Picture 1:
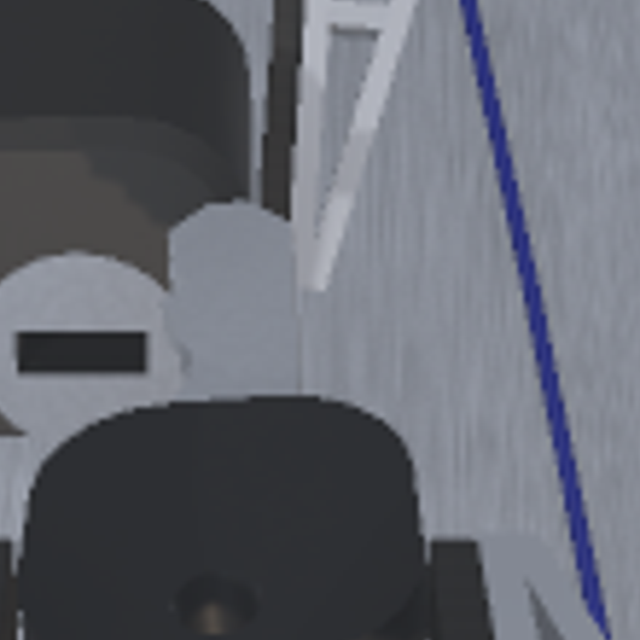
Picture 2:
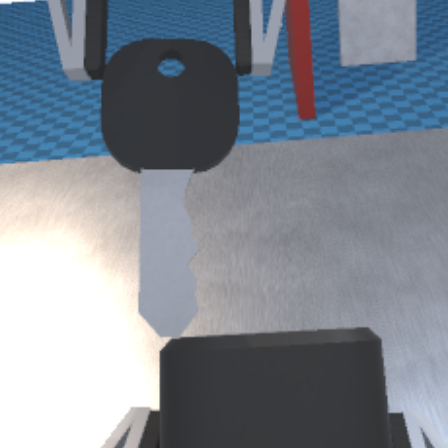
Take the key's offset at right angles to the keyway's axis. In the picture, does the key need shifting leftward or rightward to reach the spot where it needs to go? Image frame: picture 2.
It needs shifting rightward.

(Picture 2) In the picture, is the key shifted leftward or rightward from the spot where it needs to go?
It's shifted leftward.

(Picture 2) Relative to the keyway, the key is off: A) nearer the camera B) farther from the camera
A
